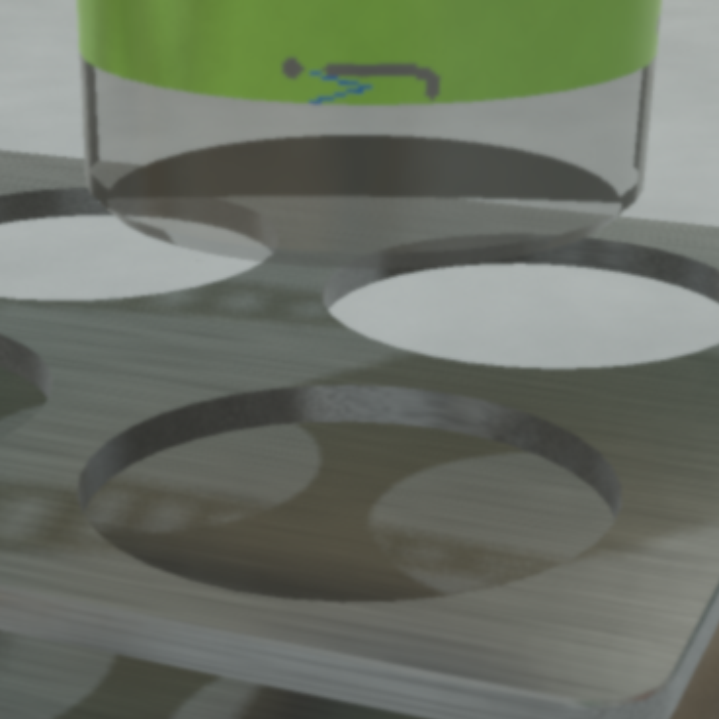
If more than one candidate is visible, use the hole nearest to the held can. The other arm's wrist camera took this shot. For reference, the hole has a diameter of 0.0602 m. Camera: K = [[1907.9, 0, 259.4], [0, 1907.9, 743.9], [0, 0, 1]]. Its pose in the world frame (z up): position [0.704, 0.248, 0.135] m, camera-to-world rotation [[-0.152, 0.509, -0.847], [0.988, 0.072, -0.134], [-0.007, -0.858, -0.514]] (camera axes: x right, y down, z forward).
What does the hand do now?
It's lined up and straight, so push it straight in.
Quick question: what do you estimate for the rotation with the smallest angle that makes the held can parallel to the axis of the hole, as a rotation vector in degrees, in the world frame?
[0, 0, 0]
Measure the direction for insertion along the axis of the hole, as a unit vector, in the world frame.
[0.00, 0.00, -1.00]
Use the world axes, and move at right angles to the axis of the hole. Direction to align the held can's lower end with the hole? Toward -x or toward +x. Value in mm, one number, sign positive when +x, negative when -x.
0
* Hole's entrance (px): (348, 480)
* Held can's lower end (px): (362, 193)
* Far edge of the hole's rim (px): (350, 385)
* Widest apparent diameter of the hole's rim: 542 px
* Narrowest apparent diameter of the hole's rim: 216 px
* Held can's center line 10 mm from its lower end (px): (365, 92)
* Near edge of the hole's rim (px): (345, 602)
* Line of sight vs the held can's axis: 76°
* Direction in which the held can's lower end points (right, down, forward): [0.00, 0.86, 0.51]
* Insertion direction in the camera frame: [0.01, 0.86, 0.51]
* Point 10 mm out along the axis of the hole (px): (349, 395)
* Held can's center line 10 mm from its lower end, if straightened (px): (364, 93)
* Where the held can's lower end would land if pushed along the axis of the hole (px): (356, 481)
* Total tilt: 0°
